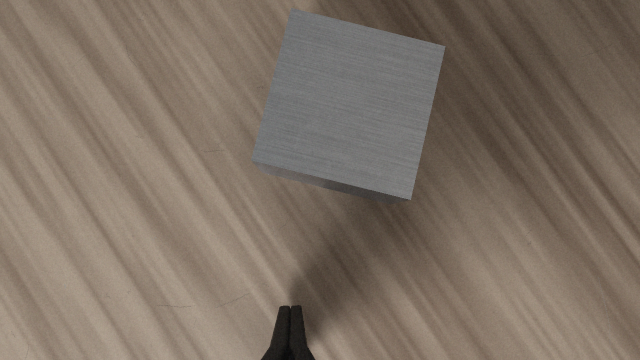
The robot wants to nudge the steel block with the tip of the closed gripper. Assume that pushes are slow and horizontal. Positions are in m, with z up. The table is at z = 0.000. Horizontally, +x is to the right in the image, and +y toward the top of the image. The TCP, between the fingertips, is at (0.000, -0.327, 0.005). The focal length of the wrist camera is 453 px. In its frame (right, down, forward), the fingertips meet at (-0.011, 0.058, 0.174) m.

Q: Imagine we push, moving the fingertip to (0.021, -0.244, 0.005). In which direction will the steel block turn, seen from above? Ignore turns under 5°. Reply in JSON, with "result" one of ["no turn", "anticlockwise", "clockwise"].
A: {"result": "no turn"}

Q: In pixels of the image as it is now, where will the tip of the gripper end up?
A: (343, 121)

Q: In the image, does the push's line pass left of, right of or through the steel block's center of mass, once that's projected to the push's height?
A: Through it
